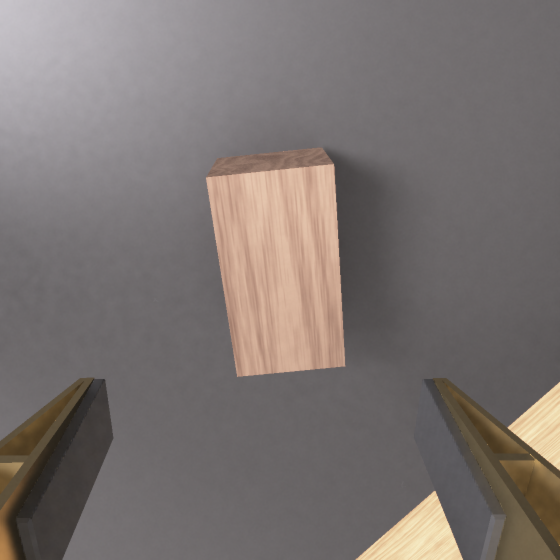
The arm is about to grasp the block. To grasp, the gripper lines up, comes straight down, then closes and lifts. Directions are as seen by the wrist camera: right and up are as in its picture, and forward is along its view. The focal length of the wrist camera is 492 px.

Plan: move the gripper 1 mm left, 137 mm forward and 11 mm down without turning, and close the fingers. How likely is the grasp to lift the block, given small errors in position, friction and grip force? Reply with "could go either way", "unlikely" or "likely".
unlikely

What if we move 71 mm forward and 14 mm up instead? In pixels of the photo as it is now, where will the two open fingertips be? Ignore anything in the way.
(176, 319) and (364, 320)

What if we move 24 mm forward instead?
(140, 385) and (393, 385)

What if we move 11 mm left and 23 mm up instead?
(60, 305) and (368, 307)

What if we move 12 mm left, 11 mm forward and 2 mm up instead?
(77, 388) and (357, 388)

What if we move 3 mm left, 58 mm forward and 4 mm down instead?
(160, 375) and (362, 375)

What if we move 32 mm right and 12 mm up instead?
(253, 353) and (558, 354)
